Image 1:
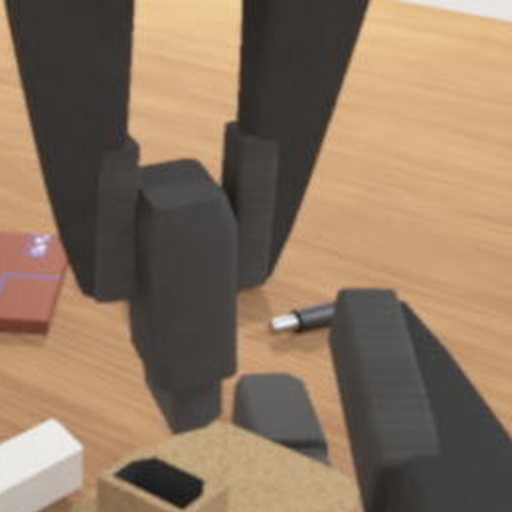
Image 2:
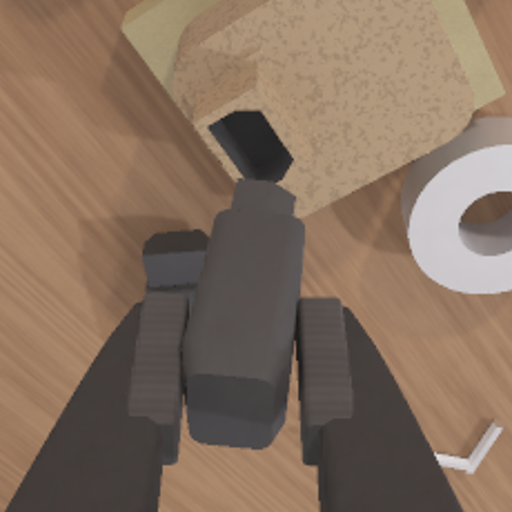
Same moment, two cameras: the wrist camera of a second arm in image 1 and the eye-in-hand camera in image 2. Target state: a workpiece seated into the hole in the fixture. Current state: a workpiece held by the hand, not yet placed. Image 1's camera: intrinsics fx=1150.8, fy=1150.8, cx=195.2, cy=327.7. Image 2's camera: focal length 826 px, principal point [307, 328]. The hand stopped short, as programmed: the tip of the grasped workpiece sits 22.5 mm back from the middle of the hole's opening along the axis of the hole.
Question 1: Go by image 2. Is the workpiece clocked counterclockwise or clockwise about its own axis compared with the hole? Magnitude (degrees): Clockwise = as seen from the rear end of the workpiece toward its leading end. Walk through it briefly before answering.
Across its leading end, its midline runs from [237, 216] to [294, 222]
Matched to the hole, that would run from [242, 230] to [290, 209]
So it's rolled about 34° clockwise
Answer: 34° clockwise
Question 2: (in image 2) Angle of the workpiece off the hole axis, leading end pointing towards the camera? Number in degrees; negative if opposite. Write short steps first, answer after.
Leading end at [265, 219]
50 mm back along its center line: [232, 405]
If it were straight, that would be at [268, 390]
The difference has a component of 16.9 px farther from the camera
At about 4.41 px/mm, that's 16.9 / 4.41 = 3.8 mm
Its rear end leans asin(3.8 / 50) = 4° that way, so its leading end points closer to the camera
Answer: +4
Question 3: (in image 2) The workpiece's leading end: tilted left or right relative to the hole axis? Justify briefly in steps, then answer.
Leading end at [265, 219]
50 mm back along its center line: [232, 405]
If it were straight, that would be at [268, 390]
The difference has a component of 36.7 px left
At about 6.22 px/mm, that's 36.7 / 6.22 = 5.9 mm
Its rear end leans asin(5.9 / 50) = 7° that way, so its leading end points right
Answer: Right
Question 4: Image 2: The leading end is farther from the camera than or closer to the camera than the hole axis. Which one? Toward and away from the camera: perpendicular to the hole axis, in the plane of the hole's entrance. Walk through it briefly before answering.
Image 2: leading end at [265, 219], hole at [254, 148]
Image 1: leading end at [185, 402], hole at [163, 480]
Let g be the gap along the axis, d the offset away from image 2's camera, and s the offset to the right in image 2
s ≈ 2.3 mm
In image 2 it looks 14.2 mm out along the axis: 0.47 g + 0.88 d - 0.01 s = 14.2
In image 1 it looks 16.5 mm out along the axis: 0.81 g - 0.54 d + 0.22 s = 16.5
Solving: g = 22.5 mm, d = 4.1 mm
Answer: Farther
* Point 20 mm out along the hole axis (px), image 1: [167, 403]
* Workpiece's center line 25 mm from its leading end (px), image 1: [181, 303]
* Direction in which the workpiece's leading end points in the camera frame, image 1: [0.03, 0.82, 0.57]
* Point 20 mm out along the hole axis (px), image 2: [254, 195]
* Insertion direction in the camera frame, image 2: [-0.05, -0.64, 0.76]
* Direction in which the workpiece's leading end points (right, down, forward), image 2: [0.07, -0.70, 0.71]
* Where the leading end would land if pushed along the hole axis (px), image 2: [264, 165]
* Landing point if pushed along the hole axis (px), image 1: [179, 489]
